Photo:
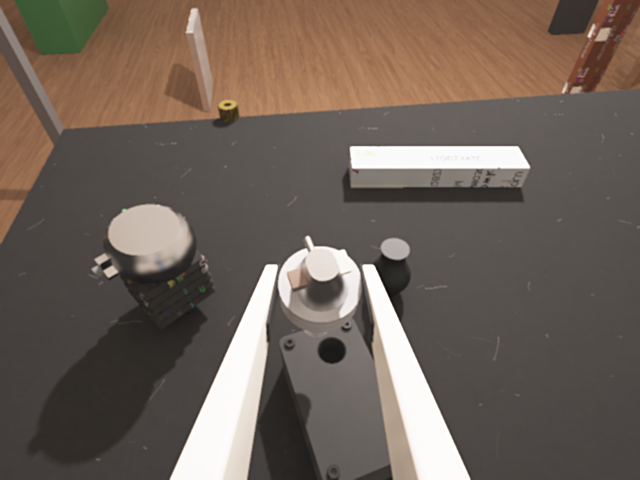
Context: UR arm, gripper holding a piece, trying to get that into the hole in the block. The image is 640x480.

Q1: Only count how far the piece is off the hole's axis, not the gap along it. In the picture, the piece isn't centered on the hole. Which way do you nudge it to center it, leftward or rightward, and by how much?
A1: Rightward, 8.2 mm
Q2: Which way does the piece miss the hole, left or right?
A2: left
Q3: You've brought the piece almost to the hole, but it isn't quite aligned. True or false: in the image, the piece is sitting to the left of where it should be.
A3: True
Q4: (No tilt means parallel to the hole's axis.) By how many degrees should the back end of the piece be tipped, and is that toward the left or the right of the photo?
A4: 2.7°, toward the left.
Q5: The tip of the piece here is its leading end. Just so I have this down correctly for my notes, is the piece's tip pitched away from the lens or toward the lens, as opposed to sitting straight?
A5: Away
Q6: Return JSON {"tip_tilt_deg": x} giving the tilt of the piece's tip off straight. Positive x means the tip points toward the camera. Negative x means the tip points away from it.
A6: {"tip_tilt_deg": -10.4}
